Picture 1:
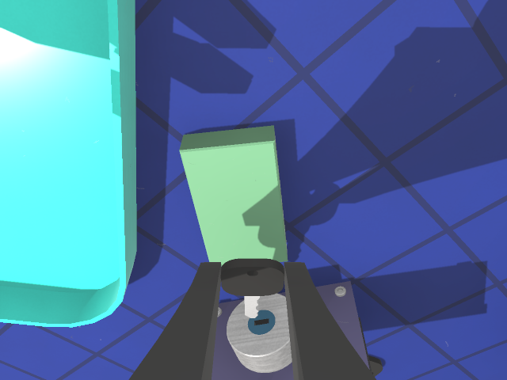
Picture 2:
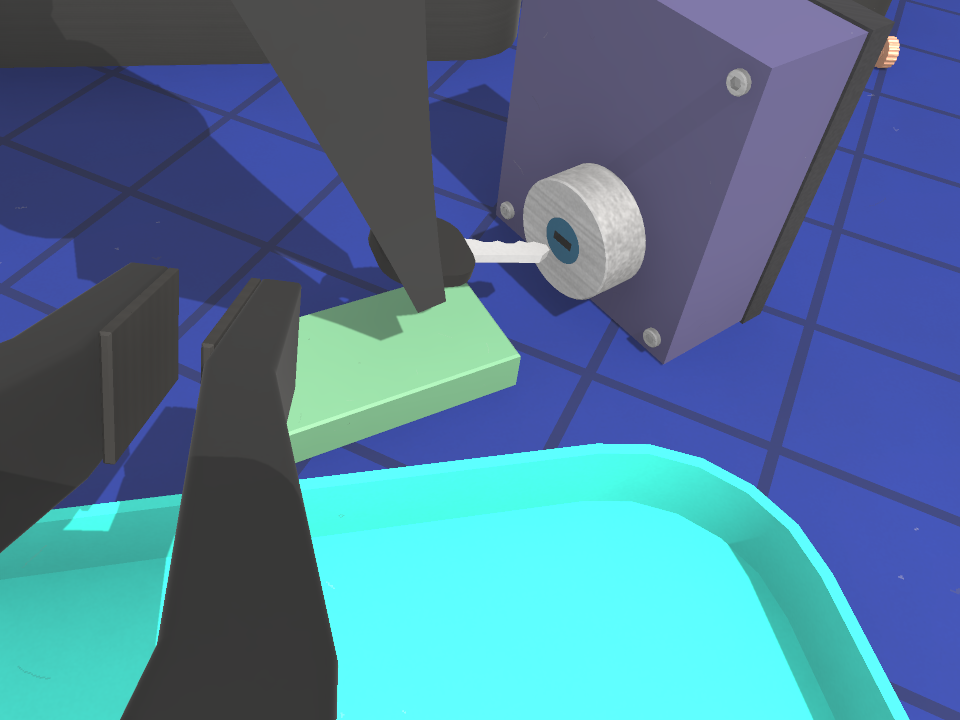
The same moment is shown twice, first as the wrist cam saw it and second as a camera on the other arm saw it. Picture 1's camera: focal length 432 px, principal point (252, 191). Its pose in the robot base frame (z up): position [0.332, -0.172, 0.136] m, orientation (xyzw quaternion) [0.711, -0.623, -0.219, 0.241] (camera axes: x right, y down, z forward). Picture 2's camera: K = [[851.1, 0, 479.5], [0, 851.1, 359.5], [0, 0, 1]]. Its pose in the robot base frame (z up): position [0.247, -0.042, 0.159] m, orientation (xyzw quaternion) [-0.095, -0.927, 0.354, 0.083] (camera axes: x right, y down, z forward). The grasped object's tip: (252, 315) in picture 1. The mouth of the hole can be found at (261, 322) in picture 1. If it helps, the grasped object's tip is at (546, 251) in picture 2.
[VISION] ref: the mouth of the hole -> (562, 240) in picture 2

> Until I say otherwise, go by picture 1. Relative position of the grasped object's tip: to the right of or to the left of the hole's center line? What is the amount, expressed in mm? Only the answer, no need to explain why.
left, 2.2 mm

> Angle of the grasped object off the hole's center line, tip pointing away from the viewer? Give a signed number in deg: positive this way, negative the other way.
18

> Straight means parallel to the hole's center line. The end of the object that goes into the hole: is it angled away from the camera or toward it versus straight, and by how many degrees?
Away from the camera, 18°

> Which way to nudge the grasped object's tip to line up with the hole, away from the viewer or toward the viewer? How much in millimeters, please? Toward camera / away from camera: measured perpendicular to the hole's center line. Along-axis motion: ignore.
away, 0.5 mm

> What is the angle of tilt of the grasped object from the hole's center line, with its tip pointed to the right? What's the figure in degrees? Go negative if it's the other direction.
-10
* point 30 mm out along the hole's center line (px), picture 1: (241, 276)
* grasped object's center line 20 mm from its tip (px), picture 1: (252, 294)
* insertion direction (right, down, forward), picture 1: [0.27, 0.76, 0.59]
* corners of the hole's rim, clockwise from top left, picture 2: (554, 229), (571, 244), (570, 252), (553, 237)
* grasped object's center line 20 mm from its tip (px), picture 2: (472, 250)
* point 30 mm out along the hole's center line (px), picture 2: (465, 283)
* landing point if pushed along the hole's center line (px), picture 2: (568, 241)
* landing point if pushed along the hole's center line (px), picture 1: (257, 325)

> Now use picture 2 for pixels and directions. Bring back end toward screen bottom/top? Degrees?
Toward screen bottom, 21°

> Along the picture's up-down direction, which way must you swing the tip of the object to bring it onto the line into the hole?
Upward
